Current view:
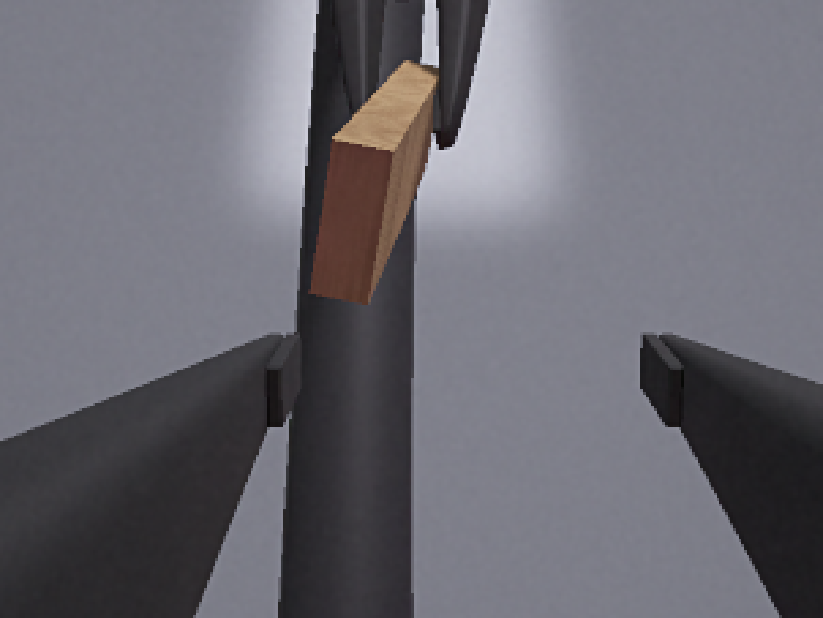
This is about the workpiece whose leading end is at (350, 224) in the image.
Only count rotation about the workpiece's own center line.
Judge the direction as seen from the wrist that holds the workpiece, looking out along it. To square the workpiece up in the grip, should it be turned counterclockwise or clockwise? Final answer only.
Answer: clockwise
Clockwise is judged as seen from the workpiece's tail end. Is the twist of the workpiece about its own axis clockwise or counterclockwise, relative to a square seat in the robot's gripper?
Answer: counterclockwise
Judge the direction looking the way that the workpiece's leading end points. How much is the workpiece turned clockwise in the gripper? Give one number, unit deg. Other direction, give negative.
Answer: -19.2
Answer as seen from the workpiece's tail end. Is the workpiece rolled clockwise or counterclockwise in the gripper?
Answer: counterclockwise
